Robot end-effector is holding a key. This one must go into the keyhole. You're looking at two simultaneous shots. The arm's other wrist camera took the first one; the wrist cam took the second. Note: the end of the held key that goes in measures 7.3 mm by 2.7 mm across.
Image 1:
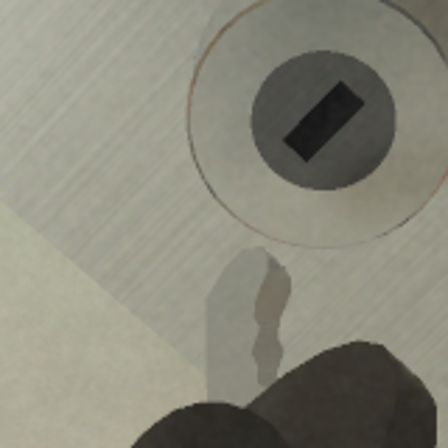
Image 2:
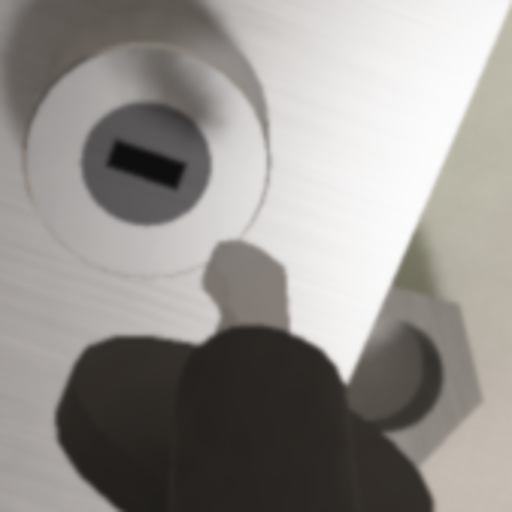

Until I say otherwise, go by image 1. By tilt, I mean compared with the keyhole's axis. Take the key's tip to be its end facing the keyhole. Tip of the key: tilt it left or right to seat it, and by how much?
Right by 3°

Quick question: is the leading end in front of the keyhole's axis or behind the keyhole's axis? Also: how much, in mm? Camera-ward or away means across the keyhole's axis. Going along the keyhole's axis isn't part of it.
8 mm behind
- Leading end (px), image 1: (246, 267)
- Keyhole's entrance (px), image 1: (323, 121)
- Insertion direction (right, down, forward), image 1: [0.01, -0.38, 0.93]
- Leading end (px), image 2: (244, 255)
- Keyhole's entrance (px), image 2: (146, 164)
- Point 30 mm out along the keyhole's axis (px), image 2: (131, 280)
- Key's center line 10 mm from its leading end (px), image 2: (244, 292)
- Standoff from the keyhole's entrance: 17 mm
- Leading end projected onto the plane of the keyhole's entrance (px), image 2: (243, 192)
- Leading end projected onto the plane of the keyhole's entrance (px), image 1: (251, 202)
